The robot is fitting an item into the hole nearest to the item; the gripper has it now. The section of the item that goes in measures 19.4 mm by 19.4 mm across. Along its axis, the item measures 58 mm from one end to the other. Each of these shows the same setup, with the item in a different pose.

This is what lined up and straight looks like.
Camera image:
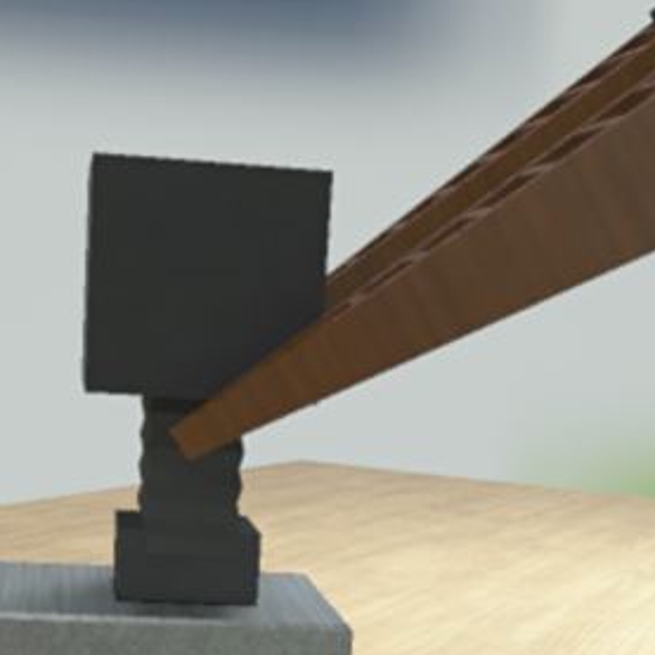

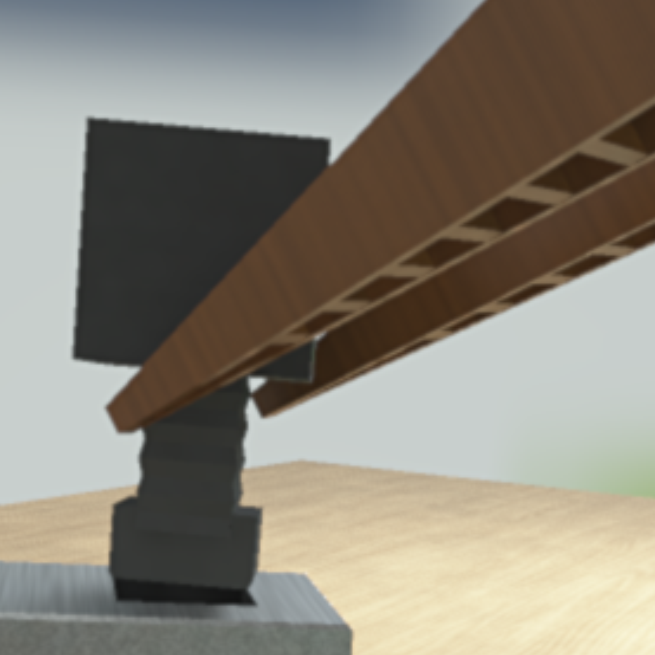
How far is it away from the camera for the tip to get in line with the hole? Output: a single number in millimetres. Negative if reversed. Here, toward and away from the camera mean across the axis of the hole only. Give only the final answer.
5.2
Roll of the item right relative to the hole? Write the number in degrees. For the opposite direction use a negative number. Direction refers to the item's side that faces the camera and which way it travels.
-9
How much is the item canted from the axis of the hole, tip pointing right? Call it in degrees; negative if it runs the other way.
-1
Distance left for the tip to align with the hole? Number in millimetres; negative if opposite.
0.3
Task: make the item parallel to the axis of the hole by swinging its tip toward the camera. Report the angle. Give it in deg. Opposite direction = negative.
-3
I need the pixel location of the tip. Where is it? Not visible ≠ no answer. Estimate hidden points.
(185, 576)
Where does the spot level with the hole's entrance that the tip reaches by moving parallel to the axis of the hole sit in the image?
(184, 597)
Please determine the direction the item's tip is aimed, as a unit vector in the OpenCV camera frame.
[-0.09, 0.98, 0.17]
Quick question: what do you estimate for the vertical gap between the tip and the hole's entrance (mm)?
3.1

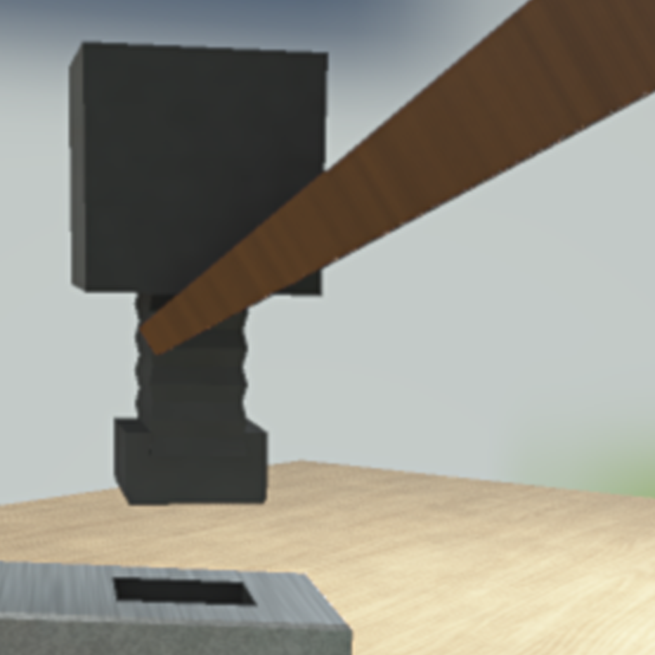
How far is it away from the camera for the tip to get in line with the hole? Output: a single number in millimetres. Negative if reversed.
0.0
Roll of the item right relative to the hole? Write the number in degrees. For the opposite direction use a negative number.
3
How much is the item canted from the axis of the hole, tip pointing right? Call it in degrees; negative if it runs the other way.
3
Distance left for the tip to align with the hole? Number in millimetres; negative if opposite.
0.1
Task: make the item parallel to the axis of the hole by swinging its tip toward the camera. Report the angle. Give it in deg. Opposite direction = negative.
2
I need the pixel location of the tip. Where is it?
(188, 494)
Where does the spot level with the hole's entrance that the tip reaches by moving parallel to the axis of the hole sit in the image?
(183, 591)
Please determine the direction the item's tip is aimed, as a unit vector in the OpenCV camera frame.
[-0.02, 0.96, 0.26]
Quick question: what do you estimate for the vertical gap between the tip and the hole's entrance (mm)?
13.9

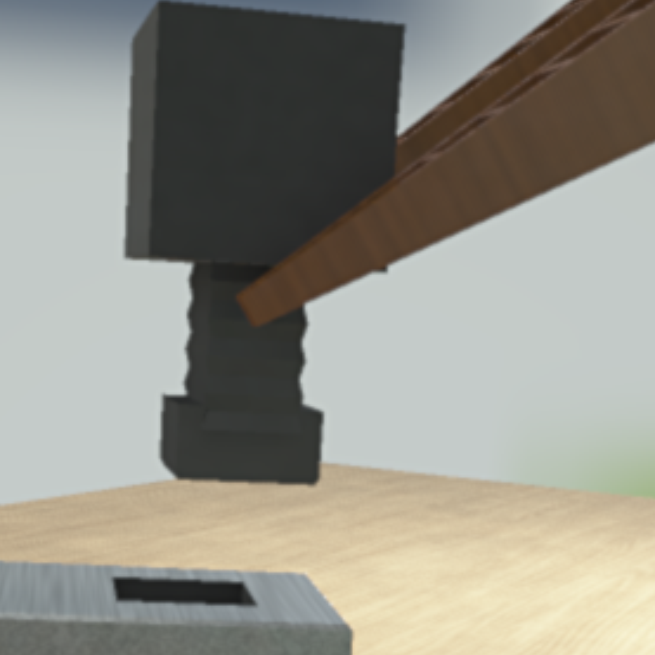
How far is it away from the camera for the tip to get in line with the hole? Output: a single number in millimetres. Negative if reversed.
4.5
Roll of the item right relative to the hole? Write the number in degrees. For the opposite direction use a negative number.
3
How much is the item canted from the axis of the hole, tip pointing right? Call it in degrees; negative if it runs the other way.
0
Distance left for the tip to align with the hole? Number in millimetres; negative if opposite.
6.7
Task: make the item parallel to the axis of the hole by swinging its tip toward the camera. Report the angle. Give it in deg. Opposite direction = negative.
0
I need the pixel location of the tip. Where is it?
(236, 474)
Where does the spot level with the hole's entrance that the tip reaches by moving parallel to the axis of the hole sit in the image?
(229, 599)
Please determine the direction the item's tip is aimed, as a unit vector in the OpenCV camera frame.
[-0.06, 0.97, 0.23]
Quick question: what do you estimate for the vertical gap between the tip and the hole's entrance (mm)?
17.6

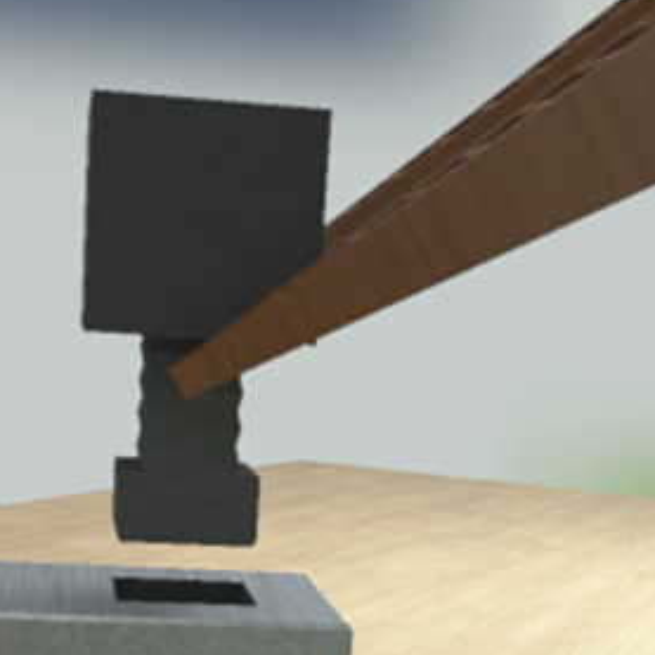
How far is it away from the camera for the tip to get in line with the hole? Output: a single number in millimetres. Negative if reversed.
-2.2
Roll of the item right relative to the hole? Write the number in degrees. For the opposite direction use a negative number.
0
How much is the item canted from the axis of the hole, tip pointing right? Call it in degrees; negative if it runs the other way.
0
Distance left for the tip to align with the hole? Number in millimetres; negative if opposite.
-0.5
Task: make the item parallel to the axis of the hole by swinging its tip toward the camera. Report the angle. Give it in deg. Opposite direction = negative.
0
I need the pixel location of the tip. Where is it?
(181, 535)
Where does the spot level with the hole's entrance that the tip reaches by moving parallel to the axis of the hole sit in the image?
(179, 588)
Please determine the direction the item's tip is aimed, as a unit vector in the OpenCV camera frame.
[-0.06, 0.97, 0.23]
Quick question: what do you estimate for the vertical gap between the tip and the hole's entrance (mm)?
7.8

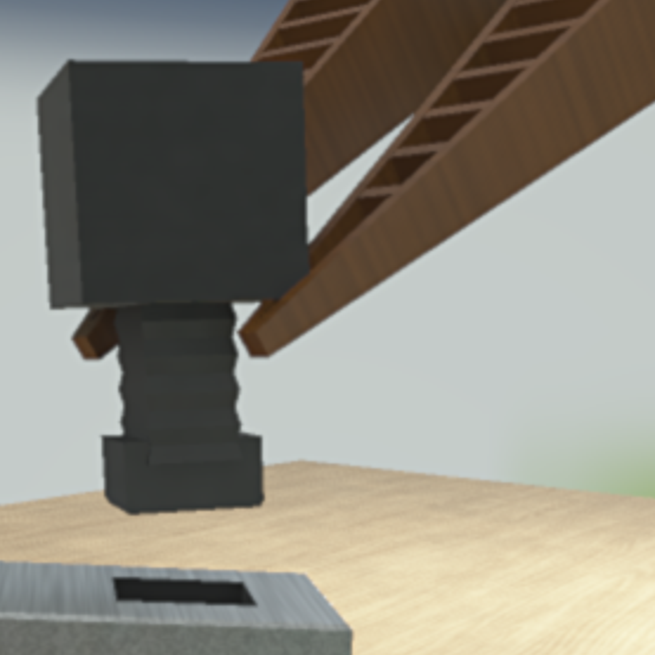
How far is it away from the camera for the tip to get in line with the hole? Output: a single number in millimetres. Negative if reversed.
-3.2
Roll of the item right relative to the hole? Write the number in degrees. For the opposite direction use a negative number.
7
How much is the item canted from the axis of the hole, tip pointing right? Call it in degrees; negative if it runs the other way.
5
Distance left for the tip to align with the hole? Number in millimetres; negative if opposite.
-0.6
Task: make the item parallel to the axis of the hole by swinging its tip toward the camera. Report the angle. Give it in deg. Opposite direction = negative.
-1
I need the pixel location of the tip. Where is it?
(182, 505)
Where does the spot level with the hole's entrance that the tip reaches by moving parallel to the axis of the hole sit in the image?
(178, 586)
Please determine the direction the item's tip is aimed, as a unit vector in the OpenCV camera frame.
[0.03, 0.98, 0.21]
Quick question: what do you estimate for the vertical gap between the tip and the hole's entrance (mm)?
11.9

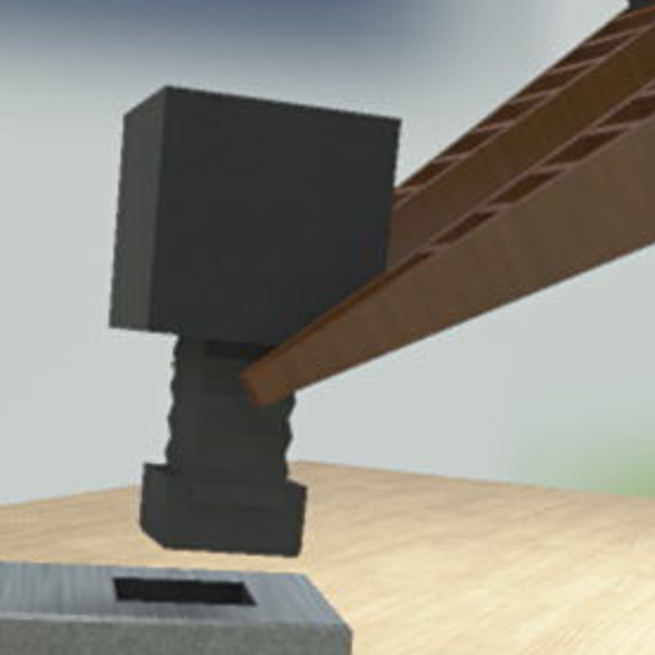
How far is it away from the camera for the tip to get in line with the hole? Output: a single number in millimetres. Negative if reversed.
2.9
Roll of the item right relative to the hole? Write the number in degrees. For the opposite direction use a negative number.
7
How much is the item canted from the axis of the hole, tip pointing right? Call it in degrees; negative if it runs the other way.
-2
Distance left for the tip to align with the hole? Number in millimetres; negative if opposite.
4.5
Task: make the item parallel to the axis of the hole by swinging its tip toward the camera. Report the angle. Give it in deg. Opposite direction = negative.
-1
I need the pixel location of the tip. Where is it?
(217, 544)
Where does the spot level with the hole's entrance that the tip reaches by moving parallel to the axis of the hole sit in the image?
(214, 596)
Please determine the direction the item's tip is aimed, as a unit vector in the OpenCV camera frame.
[-0.10, 0.97, 0.20]
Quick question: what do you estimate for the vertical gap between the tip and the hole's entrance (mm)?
7.5

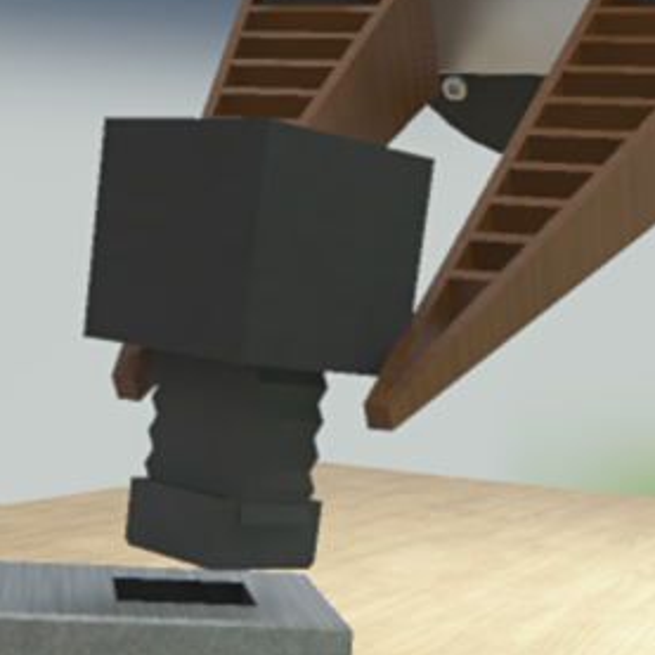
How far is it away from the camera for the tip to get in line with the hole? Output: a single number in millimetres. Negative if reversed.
-0.2
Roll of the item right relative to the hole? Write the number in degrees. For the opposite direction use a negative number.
35
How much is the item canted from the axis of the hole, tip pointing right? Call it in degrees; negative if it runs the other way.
-4
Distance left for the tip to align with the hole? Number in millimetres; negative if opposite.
4.9
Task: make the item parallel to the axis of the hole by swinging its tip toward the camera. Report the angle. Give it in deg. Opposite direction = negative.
0
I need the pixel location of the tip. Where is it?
(218, 557)
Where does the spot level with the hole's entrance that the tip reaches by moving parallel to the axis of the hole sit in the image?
(216, 592)
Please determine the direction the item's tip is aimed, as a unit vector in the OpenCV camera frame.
[-0.13, 0.97, 0.22]
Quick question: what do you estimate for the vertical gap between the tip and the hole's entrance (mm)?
5.1
